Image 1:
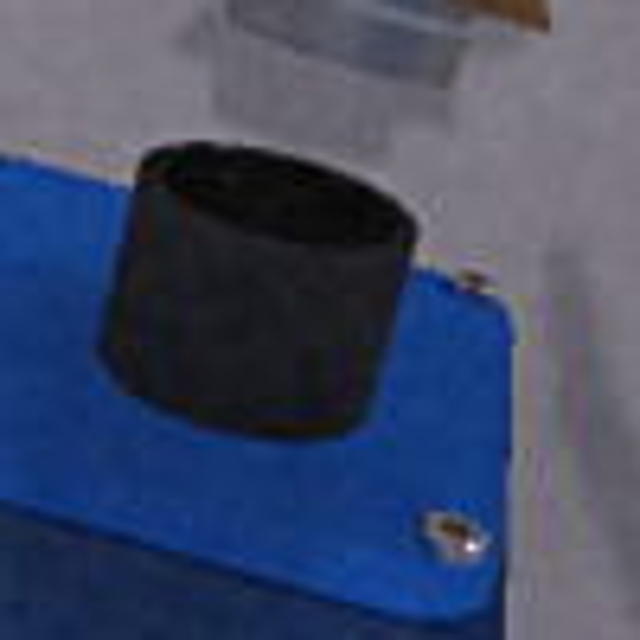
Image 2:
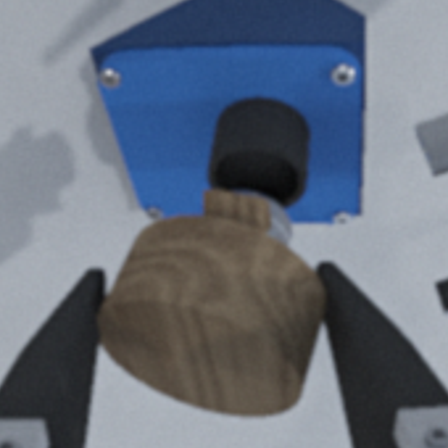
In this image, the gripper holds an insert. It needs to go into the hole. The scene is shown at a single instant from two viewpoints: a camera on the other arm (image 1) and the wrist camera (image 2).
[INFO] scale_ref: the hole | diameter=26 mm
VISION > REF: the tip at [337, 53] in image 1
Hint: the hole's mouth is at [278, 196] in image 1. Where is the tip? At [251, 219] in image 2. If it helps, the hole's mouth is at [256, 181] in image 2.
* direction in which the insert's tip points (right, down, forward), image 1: [-0.28, 0.95, 0.11]
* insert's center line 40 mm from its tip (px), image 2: [207, 335]
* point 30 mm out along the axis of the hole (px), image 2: [245, 261]
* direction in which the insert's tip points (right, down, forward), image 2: [0.33, -0.80, 0.51]
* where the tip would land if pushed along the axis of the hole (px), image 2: [257, 176]
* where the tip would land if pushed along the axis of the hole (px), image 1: [299, 202]
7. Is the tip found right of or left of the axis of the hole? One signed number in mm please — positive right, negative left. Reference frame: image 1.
2.3
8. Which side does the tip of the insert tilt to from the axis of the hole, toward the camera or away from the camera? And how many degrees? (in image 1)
toward, 9.8 degrees
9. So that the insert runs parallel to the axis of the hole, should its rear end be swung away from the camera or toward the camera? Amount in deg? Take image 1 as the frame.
toward, 9.8 degrees
